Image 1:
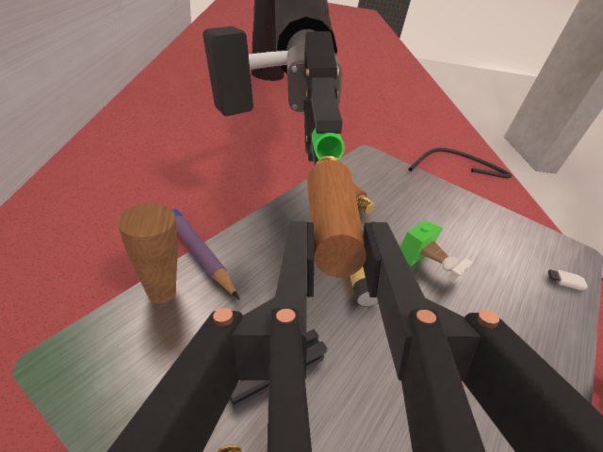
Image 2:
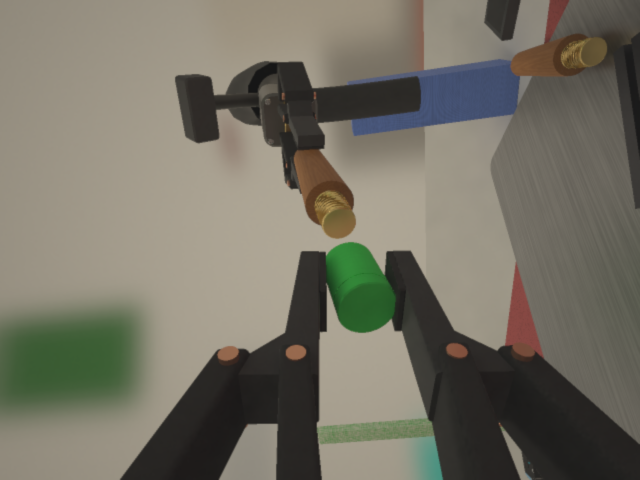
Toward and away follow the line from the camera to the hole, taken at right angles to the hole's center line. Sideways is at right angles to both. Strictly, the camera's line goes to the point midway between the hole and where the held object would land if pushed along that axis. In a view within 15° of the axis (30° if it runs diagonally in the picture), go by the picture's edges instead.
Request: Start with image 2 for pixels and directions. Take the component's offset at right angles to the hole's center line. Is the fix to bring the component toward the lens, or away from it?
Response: Away from the lens, 2.6 mm.
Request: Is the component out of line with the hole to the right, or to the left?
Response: right
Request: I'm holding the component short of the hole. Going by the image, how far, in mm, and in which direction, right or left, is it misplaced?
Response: 4.0 mm, right
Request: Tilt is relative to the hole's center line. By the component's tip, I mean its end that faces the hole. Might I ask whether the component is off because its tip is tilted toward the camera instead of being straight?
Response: No
